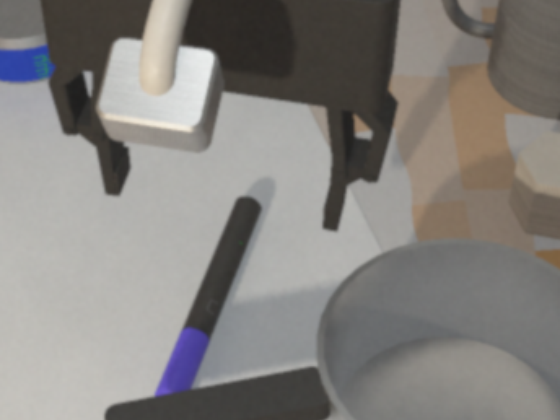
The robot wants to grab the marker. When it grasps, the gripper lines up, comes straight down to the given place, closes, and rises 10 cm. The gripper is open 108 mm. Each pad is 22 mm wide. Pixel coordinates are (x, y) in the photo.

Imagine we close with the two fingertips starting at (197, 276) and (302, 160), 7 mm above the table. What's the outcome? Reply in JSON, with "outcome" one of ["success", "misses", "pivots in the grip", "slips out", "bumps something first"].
{"outcome": "bumps something first"}
